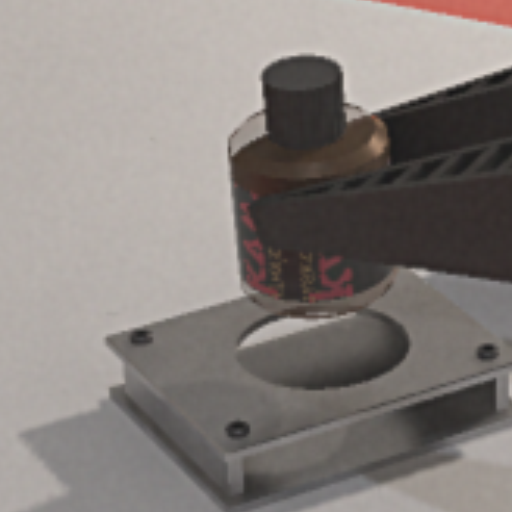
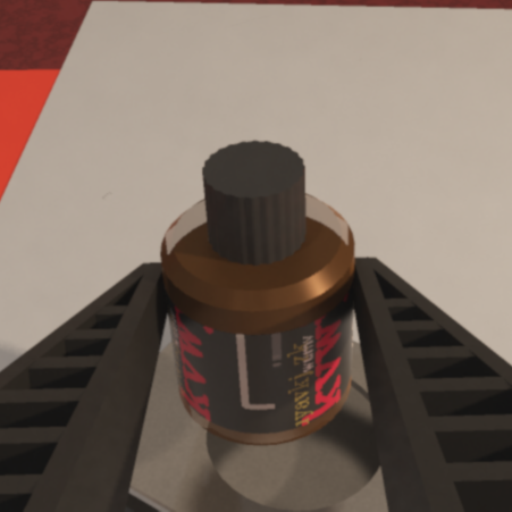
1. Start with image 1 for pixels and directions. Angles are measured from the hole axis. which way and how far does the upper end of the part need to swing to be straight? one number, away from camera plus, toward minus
+2°

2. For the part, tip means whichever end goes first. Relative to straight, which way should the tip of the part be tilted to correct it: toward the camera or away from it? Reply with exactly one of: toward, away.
toward

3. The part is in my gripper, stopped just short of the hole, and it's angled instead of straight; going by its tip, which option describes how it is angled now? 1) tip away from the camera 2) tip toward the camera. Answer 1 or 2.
1

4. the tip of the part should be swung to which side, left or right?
left

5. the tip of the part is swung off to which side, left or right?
right

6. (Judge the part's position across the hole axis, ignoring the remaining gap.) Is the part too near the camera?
Yes

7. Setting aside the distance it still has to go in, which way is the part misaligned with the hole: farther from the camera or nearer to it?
Nearer
